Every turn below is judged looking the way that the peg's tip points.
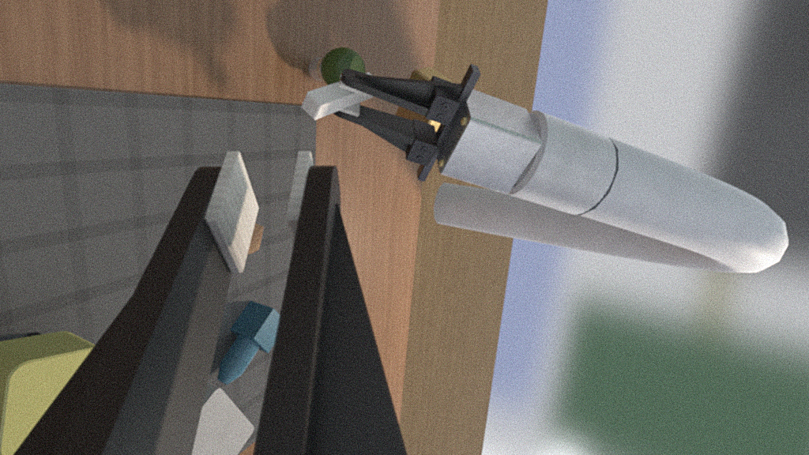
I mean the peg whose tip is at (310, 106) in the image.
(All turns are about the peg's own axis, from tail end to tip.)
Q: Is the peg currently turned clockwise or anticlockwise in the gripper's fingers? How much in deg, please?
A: anticlockwise, 9°
